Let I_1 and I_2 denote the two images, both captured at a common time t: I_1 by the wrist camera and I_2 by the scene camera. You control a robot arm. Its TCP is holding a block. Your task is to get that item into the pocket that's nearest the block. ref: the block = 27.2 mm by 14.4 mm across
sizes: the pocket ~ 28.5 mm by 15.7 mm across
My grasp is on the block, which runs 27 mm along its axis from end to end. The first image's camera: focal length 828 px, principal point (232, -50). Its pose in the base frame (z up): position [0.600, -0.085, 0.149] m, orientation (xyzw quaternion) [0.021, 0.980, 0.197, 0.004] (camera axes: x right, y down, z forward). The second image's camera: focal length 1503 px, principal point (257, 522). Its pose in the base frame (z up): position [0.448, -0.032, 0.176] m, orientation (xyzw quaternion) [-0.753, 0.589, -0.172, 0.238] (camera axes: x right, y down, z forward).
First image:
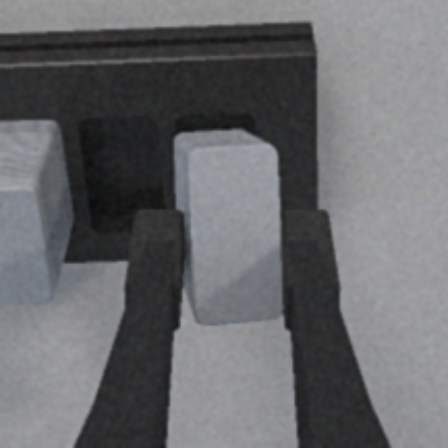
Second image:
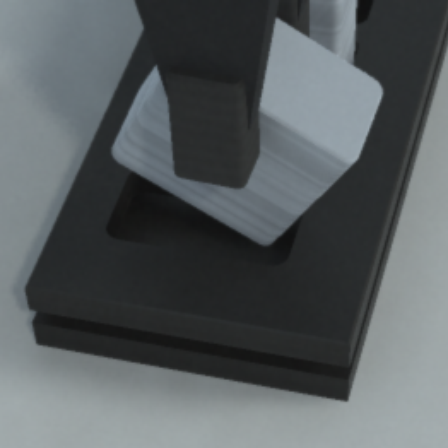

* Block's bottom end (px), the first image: (213, 203)
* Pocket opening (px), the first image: (217, 173)
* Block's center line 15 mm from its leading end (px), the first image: (225, 218)
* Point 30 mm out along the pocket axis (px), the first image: (214, 286)
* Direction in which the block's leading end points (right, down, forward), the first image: [-0.16, 0.12, 0.98]
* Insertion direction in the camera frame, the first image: [0.00, -0.39, 0.92]
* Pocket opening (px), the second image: (206, 215)
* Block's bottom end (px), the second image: (206, 166)
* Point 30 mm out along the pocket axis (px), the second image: (195, 54)
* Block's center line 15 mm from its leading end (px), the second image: (247, 117)
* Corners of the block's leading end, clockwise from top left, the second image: (142, 81), (299, 175), (269, 251), (107, 157)
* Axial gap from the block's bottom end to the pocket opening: 0.93 cm
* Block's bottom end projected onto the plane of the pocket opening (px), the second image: (209, 213)
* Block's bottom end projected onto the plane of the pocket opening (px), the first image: (214, 172)

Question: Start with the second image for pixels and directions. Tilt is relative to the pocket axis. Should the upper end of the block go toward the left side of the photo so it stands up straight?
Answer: Yes

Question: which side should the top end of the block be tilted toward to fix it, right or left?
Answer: left

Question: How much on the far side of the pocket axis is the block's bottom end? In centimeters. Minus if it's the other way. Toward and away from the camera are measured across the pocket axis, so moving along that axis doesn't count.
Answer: 0.05

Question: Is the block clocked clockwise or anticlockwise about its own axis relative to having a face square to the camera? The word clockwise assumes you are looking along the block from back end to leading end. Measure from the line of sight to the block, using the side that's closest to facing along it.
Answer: Anticlockwise

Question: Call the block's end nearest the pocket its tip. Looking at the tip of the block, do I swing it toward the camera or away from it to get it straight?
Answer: Toward

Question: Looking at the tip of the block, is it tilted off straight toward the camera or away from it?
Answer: Away

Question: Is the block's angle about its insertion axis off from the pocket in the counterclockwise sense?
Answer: No.

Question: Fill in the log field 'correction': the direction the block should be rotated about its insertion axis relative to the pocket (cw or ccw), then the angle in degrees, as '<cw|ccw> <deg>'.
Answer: ccw 2

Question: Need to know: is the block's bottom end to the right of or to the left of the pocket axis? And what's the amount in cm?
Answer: 0.04 cm right

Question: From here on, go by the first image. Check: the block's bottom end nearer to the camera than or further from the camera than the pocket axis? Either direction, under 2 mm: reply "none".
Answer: none

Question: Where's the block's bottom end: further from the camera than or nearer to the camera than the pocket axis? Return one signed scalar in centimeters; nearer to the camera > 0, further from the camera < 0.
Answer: 0.02

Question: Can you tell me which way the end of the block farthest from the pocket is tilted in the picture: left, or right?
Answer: Right
